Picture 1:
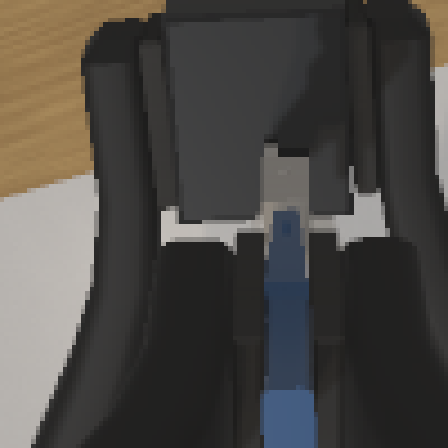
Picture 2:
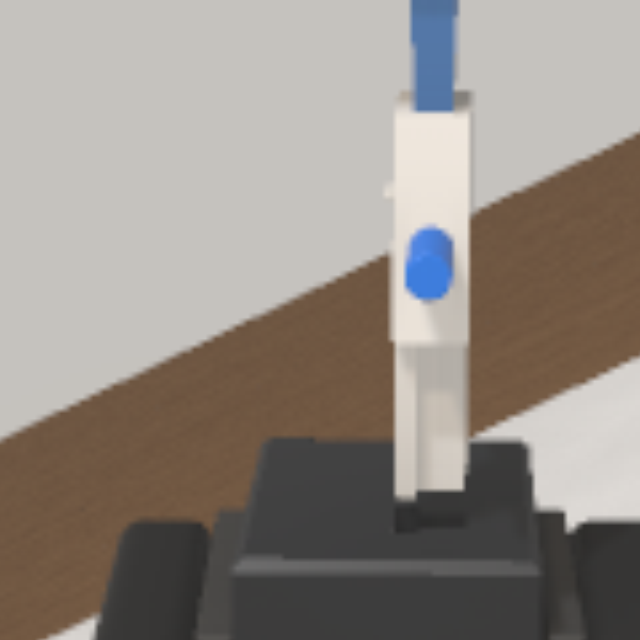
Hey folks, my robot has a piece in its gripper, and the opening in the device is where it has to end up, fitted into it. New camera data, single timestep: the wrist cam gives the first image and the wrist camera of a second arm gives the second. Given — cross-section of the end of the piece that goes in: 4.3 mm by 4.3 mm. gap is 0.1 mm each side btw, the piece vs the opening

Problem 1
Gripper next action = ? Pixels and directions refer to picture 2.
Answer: It's lined up and straight, so slide it straight in.

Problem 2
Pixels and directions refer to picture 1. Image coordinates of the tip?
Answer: (286, 164)

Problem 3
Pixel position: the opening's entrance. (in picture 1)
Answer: (286, 157)

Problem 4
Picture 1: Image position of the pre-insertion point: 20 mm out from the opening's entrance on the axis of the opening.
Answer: (287, 217)

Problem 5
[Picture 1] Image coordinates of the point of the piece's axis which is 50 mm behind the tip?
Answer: (288, 350)

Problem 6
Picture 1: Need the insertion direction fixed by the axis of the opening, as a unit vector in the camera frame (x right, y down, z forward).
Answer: [0.00, -0.36, 0.93]

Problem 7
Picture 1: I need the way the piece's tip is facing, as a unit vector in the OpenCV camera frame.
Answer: [0.00, -0.36, 0.93]

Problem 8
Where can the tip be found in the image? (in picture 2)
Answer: (430, 485)

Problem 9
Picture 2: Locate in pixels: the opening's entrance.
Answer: (430, 520)

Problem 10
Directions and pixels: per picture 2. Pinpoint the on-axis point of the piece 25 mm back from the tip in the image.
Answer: (434, 82)

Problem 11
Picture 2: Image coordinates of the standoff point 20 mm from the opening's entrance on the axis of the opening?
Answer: (433, 208)

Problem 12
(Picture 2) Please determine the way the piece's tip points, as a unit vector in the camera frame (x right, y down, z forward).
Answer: [0.00, 0.91, 0.41]

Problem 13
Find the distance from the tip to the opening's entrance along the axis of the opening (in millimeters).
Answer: 2 mm

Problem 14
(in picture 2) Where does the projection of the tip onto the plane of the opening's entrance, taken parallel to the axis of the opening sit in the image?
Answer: (430, 521)

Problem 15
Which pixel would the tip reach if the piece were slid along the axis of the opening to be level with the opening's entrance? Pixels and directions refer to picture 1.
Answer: (286, 158)
